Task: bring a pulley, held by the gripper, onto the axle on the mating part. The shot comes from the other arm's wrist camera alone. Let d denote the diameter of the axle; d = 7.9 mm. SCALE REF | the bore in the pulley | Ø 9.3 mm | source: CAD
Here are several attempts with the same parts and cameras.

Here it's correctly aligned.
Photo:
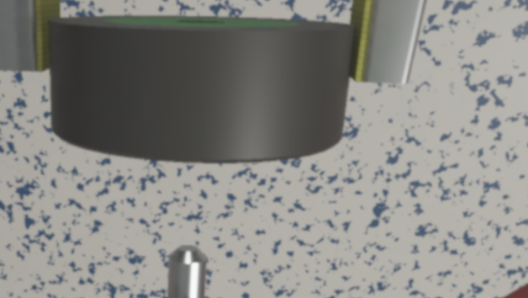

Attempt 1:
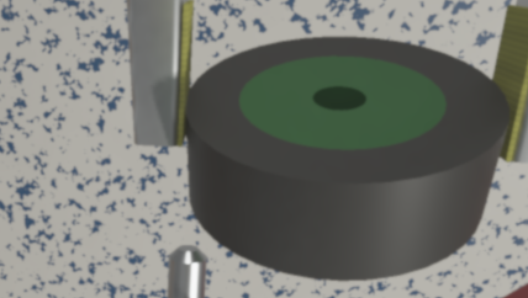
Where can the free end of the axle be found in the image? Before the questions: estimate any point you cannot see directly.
[188, 248]

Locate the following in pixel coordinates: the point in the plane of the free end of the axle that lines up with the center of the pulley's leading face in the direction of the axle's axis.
[321, 253]

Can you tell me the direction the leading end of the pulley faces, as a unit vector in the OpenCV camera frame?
[0.09, 0.77, 0.64]

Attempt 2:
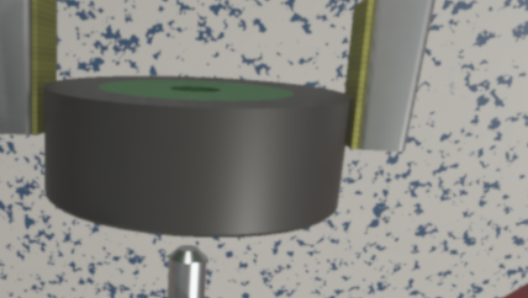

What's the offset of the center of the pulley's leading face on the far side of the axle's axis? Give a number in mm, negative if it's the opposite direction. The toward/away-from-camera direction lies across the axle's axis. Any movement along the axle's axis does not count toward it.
-5.5

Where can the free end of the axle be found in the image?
[188, 248]

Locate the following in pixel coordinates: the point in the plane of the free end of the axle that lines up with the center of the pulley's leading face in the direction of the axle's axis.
[185, 257]

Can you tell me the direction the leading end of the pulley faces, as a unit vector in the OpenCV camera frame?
[-0.03, 0.94, 0.34]

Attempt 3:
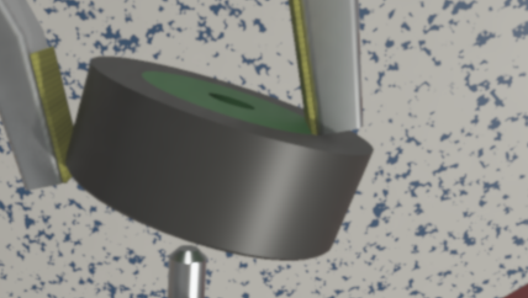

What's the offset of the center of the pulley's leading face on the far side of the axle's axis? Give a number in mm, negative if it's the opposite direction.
-0.1

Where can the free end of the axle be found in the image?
[188, 248]

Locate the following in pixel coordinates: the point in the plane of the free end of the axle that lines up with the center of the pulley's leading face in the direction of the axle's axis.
[195, 248]

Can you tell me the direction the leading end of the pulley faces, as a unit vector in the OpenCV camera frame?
[-0.27, 0.88, 0.38]

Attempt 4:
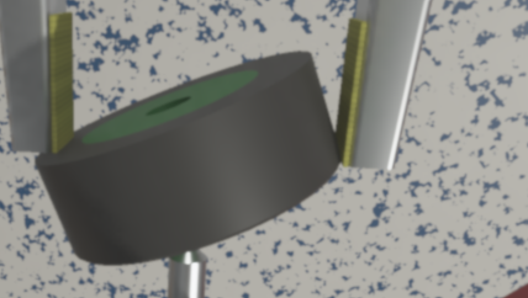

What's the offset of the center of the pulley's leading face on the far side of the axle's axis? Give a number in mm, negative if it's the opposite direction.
-1.0

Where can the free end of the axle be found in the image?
[188, 248]

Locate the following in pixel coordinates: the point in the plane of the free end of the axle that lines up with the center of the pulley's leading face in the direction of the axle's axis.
[200, 250]

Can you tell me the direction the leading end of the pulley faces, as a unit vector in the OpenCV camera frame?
[0.36, 0.88, 0.31]

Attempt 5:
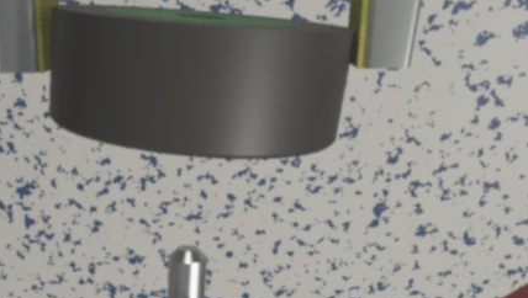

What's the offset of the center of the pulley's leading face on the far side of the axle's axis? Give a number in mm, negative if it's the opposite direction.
1.7

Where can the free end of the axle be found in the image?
[188, 248]

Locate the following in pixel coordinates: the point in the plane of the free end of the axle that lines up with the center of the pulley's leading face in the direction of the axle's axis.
[184, 245]

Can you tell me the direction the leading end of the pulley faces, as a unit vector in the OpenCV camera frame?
[-0.07, 0.92, 0.38]

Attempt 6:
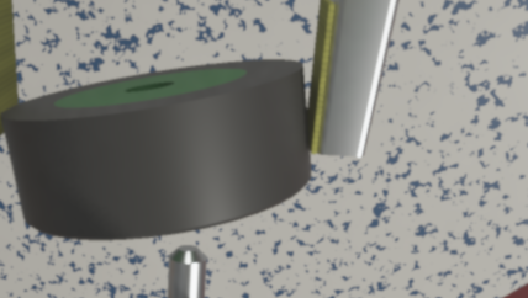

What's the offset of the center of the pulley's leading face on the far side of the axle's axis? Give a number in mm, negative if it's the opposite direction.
-5.1

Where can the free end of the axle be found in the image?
[188, 248]

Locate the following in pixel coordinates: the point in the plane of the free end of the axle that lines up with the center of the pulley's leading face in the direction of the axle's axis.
[162, 255]

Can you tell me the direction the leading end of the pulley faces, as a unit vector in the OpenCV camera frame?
[0.16, 0.93, 0.34]

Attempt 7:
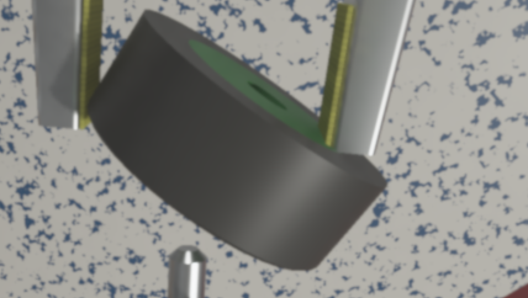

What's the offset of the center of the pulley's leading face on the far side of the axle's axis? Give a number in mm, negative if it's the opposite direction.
0.0

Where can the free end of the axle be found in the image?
[188, 248]

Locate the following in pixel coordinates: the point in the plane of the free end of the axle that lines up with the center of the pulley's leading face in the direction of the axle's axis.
[200, 248]

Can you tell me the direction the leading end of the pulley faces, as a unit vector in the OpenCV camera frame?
[-0.54, 0.74, 0.40]
